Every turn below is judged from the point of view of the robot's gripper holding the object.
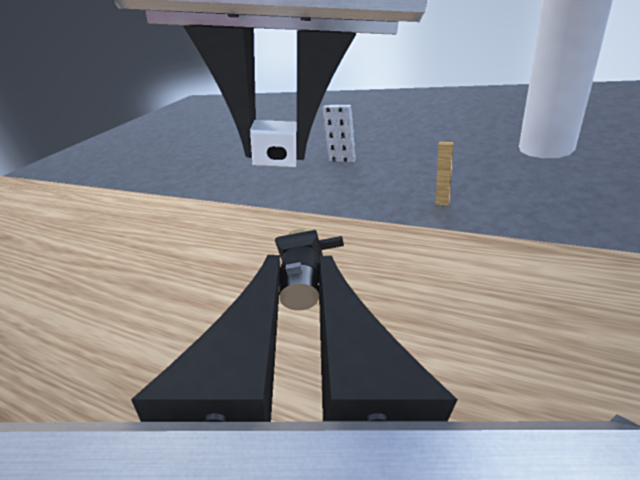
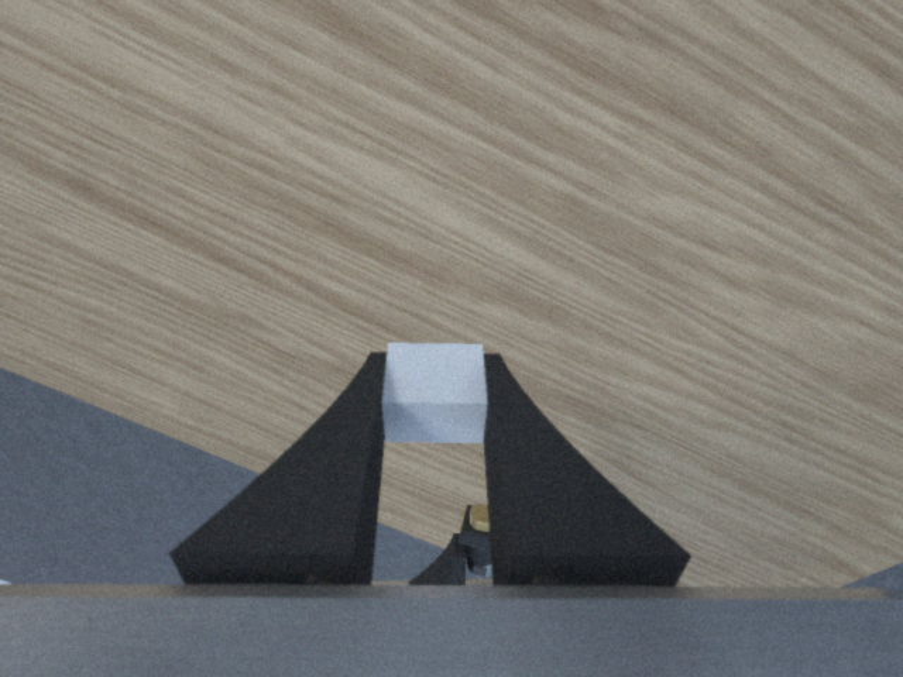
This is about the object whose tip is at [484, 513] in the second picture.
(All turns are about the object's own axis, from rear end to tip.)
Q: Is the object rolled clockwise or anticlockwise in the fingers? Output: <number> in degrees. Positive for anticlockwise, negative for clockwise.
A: 14
